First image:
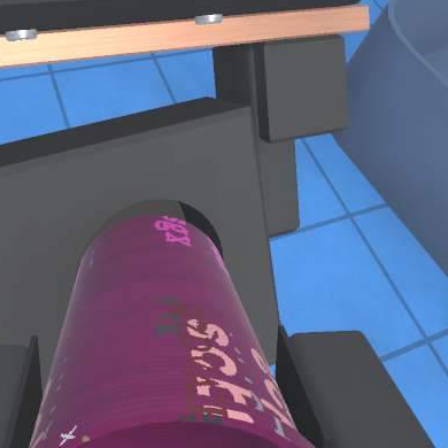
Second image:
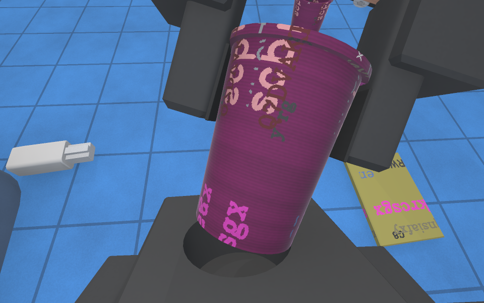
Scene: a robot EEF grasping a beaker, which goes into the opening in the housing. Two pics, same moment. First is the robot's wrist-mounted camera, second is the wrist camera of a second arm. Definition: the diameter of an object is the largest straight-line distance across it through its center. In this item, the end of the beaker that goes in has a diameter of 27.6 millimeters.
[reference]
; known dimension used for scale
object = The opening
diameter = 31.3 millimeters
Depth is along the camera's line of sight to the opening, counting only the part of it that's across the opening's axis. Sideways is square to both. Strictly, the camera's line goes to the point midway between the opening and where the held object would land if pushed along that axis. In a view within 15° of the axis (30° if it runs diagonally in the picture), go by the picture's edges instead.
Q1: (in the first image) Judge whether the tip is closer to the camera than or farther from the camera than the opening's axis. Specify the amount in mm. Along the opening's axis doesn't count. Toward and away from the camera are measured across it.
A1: Closer, 2 mm
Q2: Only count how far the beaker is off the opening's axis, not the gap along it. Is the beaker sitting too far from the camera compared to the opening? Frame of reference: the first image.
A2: No
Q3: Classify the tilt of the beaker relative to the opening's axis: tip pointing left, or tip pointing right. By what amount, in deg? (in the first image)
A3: Right, 20 deg
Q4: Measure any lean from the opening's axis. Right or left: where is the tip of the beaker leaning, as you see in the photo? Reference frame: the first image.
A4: right
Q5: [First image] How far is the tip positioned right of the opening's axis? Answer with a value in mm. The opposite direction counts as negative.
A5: -1
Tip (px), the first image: [151, 281]
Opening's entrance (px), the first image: [153, 276]
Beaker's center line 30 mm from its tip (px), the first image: [161, 419]
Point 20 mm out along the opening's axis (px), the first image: [196, 328]
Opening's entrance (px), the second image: [237, 235]
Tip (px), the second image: [243, 223]
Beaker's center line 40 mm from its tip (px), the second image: [288, 84]
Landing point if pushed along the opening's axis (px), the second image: [244, 238]
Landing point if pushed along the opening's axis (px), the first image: [143, 271]
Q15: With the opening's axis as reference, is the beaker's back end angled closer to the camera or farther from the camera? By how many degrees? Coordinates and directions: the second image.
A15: Farther, 8 deg
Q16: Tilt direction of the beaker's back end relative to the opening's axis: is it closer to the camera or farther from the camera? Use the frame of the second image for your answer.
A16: Farther
